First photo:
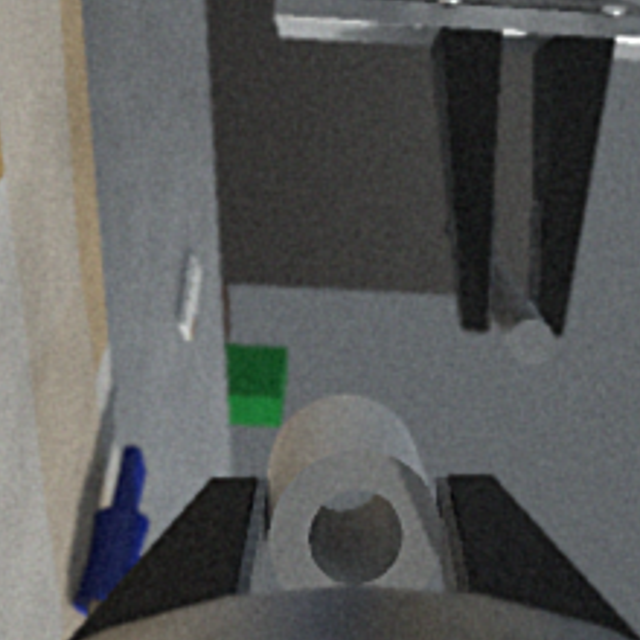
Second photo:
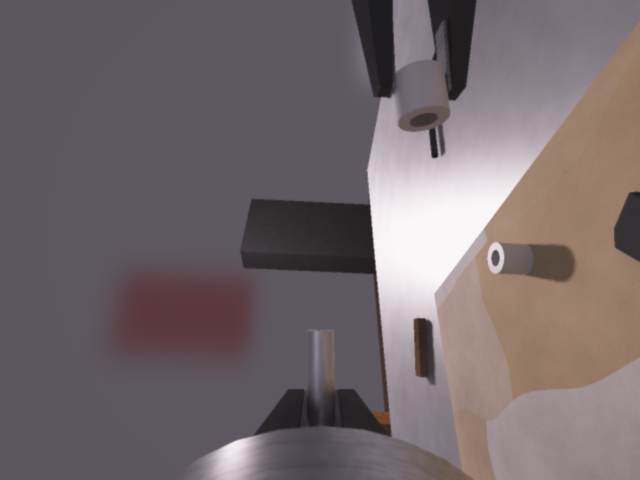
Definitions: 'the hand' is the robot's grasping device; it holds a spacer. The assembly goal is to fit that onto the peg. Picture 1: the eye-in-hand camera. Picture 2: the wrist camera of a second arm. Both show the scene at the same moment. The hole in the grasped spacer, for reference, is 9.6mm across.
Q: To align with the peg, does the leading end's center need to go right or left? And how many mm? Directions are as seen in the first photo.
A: 31.7 mm right
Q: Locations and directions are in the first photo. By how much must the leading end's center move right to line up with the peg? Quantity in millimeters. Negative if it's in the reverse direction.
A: 31.7
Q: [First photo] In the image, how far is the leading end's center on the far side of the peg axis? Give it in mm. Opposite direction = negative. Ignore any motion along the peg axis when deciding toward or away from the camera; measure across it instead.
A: -17.6
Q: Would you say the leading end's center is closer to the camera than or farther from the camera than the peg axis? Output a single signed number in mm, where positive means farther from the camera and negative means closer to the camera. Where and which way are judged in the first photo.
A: -17.6
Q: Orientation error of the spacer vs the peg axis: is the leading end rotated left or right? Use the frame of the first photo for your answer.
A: left
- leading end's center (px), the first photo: (343, 469)
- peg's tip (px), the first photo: (531, 342)
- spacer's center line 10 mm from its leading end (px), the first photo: (350, 507)
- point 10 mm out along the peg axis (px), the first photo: (542, 359)
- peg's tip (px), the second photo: (320, 330)
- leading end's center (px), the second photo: (423, 120)
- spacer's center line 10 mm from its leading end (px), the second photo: (419, 93)
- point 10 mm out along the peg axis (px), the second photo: (320, 297)
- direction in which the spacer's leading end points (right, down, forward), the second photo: [0.08, 0.98, -0.18]
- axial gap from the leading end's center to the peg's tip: 69.5 mm
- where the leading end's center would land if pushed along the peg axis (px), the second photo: (438, 330)
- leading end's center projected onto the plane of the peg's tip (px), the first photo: (340, 307)
